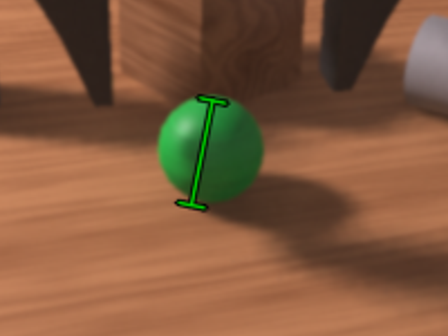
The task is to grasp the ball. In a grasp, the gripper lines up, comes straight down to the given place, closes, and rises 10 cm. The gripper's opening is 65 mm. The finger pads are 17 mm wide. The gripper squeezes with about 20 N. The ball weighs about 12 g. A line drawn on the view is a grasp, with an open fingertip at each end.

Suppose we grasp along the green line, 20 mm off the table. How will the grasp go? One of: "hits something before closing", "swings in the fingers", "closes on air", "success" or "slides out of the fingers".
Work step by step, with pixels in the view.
Open fingertips: (191, 205) and (212, 100)
Way in: clear.
The fingers overlap it by 14 mm from their tips.
Width at the pads: 33 mm
Once gripped, the pads press on it about 10° from head-on.
Weight: about 12 g
Center of mass: (211, 149), 2 mm horizontally from the middle of where it's gripped
The pads can hold that.
Answer: success
